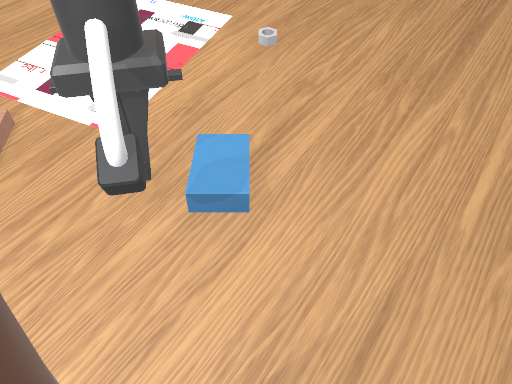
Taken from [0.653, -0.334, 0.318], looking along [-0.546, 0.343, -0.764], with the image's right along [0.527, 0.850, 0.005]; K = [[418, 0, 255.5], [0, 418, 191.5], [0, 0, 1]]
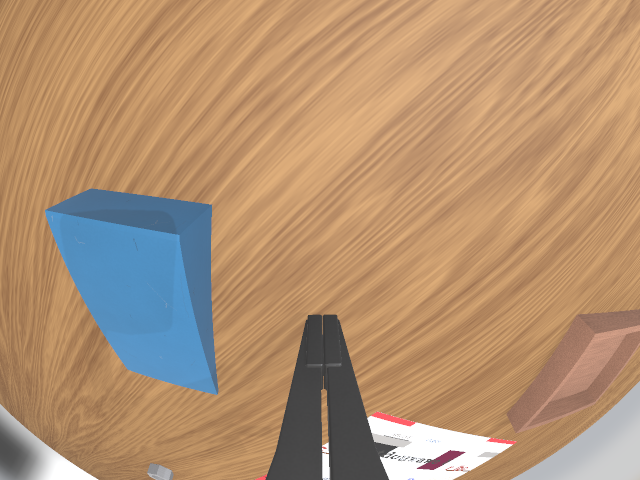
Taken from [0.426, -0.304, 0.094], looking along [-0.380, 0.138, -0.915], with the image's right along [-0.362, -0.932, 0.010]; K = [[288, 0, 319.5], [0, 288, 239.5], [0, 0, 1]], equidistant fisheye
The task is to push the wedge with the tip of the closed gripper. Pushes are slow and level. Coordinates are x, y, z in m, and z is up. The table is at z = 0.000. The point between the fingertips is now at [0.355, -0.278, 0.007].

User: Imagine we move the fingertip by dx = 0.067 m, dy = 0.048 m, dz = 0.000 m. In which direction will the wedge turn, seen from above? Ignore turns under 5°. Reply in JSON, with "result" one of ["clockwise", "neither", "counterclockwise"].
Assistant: {"result": "counterclockwise"}

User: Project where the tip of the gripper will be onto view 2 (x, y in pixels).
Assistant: [134, 222]

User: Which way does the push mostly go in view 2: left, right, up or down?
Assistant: left

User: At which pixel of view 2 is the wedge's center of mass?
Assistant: [141, 294]

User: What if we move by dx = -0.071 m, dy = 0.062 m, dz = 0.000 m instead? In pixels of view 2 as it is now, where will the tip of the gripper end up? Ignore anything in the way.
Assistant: [268, 431]

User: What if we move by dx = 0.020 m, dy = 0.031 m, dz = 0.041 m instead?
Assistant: [198, 395]
